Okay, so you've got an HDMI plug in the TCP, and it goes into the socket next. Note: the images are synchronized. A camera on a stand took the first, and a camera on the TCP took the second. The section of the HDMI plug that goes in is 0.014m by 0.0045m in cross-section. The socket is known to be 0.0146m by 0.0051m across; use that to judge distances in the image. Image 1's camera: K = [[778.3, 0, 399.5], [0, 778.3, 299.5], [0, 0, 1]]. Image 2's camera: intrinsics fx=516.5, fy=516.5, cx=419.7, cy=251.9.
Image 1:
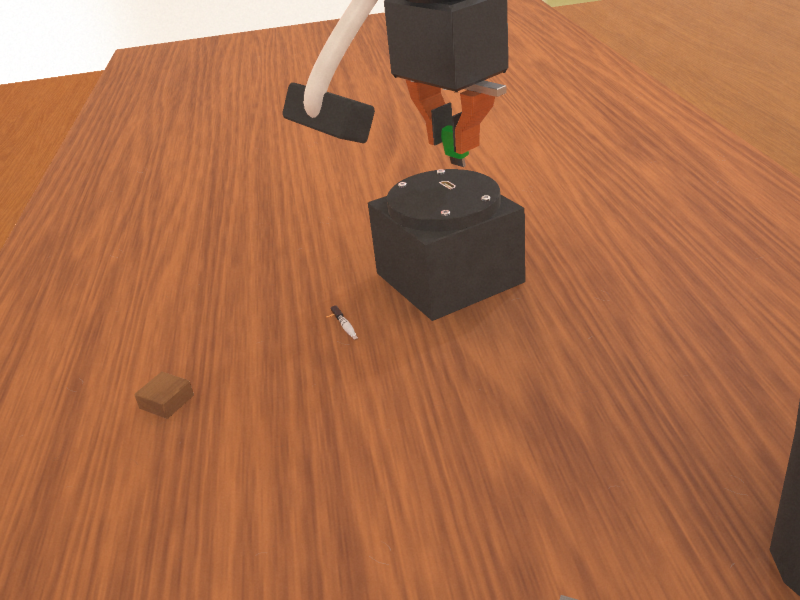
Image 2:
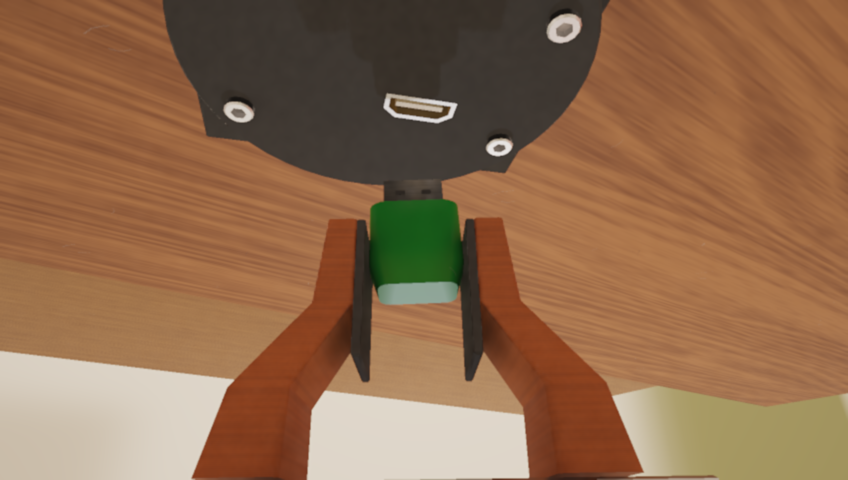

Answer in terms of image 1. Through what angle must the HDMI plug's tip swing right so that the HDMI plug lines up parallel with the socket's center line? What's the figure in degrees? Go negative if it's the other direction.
-7
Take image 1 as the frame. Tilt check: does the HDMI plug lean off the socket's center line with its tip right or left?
right
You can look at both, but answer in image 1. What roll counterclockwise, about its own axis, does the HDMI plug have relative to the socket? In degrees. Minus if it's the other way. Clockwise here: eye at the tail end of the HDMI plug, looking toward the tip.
12
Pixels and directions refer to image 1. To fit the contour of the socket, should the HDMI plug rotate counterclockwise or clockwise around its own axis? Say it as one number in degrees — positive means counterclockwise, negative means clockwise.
-12
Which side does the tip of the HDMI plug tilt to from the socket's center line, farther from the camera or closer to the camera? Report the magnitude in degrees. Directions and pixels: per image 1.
farther, 5°
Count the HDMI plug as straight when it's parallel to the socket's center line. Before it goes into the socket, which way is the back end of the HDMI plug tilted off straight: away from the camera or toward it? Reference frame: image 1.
The back end is tilted 5° toward the camera.
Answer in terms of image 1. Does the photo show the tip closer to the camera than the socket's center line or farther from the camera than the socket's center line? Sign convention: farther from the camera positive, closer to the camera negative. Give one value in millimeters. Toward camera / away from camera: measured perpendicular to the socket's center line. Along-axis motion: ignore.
7.0
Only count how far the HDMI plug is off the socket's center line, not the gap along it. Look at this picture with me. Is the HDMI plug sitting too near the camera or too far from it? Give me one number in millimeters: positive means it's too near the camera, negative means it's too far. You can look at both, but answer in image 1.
-7.0 mm
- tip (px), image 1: [459, 164]
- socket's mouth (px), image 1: [448, 184]
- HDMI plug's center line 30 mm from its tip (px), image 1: [452, 130]
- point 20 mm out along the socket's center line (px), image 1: [446, 161]
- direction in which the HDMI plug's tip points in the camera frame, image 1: [0.23, 0.77, 0.60]
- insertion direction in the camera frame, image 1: [0.10, 0.83, 0.55]
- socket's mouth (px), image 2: [419, 109]
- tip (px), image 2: [412, 185]
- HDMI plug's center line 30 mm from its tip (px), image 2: [417, 289]
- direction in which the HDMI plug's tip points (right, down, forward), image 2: [-0.04, -0.81, 0.59]
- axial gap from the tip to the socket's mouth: 13.6 mm
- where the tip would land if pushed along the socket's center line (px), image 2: [412, 142]
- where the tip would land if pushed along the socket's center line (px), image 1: [460, 180]
